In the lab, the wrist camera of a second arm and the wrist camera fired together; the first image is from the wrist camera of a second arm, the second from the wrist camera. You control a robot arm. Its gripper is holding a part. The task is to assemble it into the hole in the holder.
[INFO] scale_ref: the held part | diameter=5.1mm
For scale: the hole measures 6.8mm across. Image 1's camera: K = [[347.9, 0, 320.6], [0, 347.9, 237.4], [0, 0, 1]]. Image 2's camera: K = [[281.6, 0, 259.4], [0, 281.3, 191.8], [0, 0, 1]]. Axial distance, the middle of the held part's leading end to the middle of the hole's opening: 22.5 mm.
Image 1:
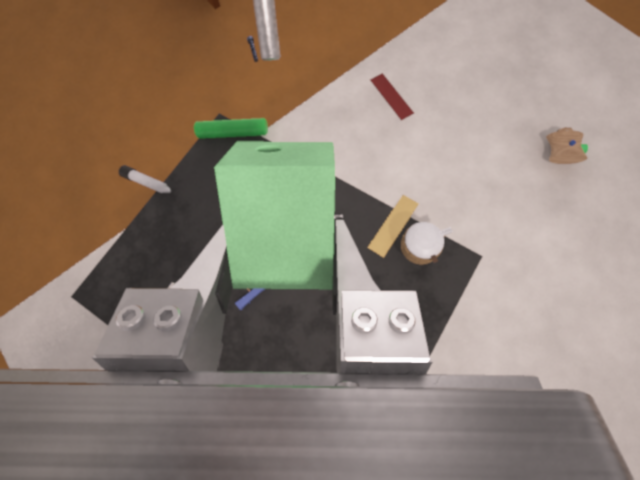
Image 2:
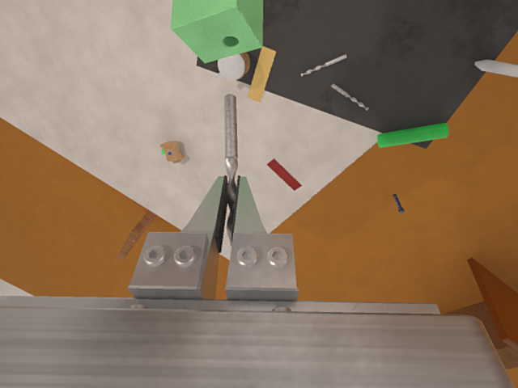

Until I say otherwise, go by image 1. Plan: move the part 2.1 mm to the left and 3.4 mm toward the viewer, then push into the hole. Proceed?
No. Swing the part's rear end 4° to the right, pivoting on its leading end. Then make that move, and slide it straight in.

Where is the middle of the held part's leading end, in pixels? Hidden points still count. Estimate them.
(271, 59)

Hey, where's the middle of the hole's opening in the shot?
(269, 148)

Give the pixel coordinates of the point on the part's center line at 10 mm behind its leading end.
(265, 15)

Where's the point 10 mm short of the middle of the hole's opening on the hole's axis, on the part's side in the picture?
(266, 111)

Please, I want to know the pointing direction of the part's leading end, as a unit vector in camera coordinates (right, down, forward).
[0.07, 0.86, 0.51]

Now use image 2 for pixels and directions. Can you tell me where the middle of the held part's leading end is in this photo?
(230, 96)

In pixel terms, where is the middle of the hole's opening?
(230, 42)

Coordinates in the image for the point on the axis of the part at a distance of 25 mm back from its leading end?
(231, 152)

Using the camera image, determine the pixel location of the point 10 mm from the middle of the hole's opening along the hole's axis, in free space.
(230, 64)

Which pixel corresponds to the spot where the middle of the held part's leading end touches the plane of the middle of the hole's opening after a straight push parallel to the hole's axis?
(231, 49)

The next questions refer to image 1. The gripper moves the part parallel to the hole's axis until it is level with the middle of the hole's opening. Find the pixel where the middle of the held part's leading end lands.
(276, 145)
